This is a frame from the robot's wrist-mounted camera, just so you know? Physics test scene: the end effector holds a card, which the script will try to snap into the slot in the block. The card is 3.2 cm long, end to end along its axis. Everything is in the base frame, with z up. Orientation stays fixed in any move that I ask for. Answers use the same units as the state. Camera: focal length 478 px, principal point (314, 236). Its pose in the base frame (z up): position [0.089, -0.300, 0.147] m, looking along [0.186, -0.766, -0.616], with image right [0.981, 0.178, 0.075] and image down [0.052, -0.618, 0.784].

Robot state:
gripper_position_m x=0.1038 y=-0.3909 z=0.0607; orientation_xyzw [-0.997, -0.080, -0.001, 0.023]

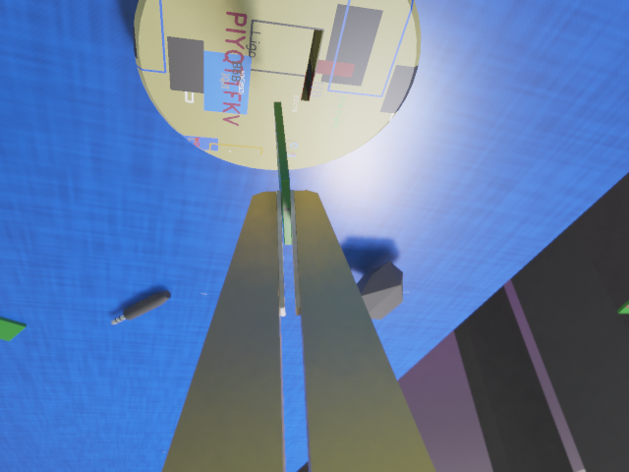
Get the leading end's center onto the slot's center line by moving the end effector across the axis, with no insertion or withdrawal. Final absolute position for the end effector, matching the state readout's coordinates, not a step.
x=0.1132 y=-0.3805 z=0.0607
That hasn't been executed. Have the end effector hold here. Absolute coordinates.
x=0.1038 y=-0.3909 z=0.0607
